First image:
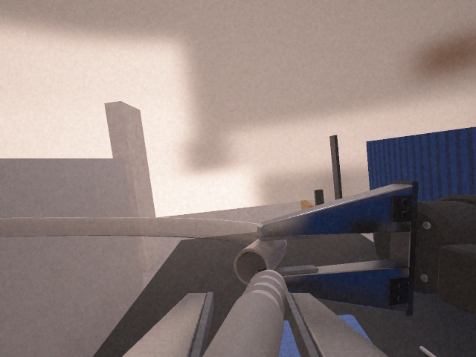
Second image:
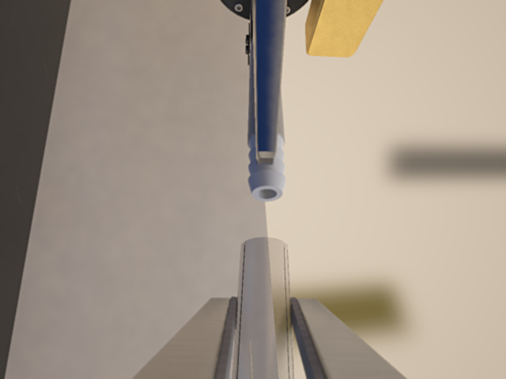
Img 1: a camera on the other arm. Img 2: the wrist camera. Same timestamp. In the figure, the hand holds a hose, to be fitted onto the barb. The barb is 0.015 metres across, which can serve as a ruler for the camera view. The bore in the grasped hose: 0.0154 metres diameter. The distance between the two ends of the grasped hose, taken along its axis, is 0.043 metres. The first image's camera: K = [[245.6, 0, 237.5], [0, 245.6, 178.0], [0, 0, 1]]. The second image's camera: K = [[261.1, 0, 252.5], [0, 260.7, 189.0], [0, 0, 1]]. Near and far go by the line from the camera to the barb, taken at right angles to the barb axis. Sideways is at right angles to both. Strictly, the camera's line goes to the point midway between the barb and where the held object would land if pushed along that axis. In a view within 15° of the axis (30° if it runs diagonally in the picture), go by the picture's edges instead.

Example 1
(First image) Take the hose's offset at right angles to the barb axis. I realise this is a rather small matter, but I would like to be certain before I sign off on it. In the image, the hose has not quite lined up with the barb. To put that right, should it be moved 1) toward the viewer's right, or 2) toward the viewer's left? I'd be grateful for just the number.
1
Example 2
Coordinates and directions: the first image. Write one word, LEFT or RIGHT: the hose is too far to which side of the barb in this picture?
LEFT
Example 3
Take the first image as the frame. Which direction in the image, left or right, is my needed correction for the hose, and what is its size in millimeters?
Right, 11 mm
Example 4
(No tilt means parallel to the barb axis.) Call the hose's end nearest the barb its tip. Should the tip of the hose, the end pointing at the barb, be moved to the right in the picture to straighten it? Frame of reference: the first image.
Yes
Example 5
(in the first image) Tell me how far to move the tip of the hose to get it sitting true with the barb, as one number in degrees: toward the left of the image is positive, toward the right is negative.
-5°
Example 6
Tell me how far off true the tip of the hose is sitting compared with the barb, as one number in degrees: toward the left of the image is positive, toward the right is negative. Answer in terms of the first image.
5°
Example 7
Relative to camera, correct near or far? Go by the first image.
Near
